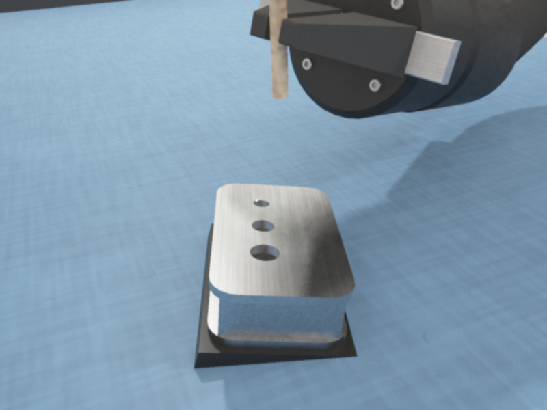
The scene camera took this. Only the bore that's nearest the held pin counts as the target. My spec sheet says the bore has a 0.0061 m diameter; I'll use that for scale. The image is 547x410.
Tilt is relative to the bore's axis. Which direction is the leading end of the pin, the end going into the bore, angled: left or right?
right

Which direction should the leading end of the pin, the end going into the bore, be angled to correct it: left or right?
left

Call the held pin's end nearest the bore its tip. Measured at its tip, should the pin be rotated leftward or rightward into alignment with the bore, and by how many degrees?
Leftward, 6°

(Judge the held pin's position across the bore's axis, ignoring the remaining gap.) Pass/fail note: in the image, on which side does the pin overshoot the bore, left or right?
Right

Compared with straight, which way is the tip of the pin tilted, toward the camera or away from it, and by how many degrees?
Away from the camera, 5°
